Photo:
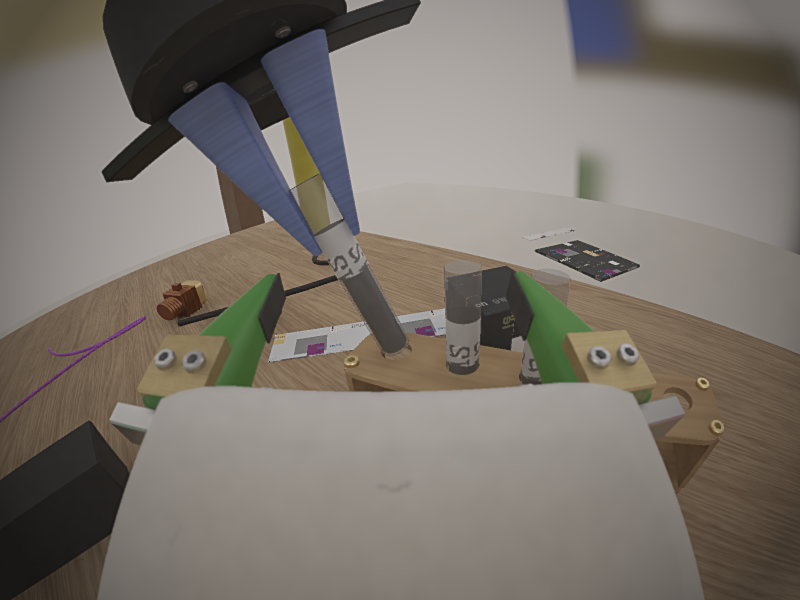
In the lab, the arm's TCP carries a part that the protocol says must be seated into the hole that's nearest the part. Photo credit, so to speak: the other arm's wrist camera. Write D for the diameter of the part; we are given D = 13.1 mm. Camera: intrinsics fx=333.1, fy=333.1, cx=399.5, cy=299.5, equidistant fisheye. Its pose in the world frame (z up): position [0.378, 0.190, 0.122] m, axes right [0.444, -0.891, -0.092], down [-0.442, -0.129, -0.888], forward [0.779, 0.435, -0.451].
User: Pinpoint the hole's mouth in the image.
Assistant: (396,350)
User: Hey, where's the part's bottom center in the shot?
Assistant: (396,346)
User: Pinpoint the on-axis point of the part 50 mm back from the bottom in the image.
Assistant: (338,244)
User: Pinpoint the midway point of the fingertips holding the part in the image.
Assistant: (337,243)
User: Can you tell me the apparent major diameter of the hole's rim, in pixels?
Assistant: 31 px
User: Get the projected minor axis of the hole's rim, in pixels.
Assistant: 18 px
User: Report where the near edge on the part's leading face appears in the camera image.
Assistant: (397,354)
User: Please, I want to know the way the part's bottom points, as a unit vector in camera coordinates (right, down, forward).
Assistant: [0.42, 0.81, 0.40]
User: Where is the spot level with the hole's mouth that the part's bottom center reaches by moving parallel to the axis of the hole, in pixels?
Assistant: (397,353)
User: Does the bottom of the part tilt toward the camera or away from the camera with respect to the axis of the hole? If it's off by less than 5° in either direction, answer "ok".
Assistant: ok
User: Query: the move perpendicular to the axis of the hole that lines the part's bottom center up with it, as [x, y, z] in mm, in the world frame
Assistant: [1.7, 1.2, 0.0]
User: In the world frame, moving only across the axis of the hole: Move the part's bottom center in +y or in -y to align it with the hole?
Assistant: +y
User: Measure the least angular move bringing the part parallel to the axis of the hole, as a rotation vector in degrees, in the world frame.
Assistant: [18, 8, 0]
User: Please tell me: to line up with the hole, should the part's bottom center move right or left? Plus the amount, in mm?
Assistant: left, 0.2 mm
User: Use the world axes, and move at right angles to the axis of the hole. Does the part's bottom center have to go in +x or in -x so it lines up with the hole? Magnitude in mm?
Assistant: +x, 1.7 mm
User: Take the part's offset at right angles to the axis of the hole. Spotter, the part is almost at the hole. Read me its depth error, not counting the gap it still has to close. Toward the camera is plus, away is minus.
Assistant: +2.1 mm
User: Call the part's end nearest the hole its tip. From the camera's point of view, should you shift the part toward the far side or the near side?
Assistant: The far side
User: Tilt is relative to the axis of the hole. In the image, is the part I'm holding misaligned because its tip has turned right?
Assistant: Yes
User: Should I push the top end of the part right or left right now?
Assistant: Right
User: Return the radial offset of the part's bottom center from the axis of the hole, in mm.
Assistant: 2.1 mm
